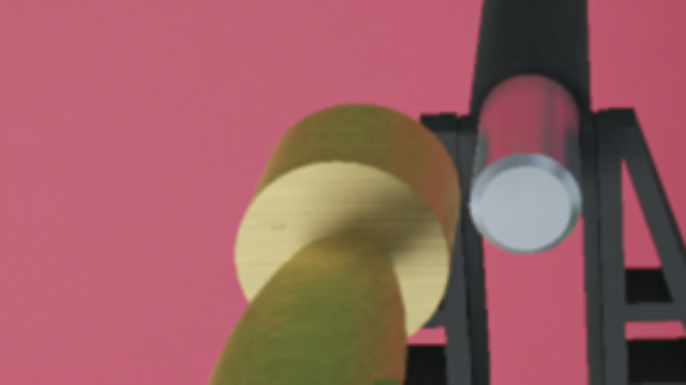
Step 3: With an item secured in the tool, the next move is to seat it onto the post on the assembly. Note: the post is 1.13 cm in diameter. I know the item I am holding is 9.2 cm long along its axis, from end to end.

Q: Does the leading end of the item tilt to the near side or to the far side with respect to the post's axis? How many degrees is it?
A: Near side, 1 degree
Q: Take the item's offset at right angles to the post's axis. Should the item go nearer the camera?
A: No
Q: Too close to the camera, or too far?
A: Too close.
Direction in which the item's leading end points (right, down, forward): [0.04, -0.29, 0.96]
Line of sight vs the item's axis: 26 degrees
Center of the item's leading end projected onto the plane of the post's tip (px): (373, 146)
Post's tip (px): (525, 208)
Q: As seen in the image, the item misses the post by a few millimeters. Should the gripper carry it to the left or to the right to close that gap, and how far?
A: To the right, 16 mm
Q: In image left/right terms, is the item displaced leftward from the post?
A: Yes
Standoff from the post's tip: 12 mm
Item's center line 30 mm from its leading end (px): (315, 351)
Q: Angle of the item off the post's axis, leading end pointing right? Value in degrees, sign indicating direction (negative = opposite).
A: 1
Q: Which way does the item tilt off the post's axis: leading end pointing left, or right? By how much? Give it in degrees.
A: Right, 1 degree
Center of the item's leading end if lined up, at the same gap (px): (523, 259)
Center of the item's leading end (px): (361, 193)
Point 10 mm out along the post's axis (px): (523, 251)
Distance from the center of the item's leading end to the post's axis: 17 mm
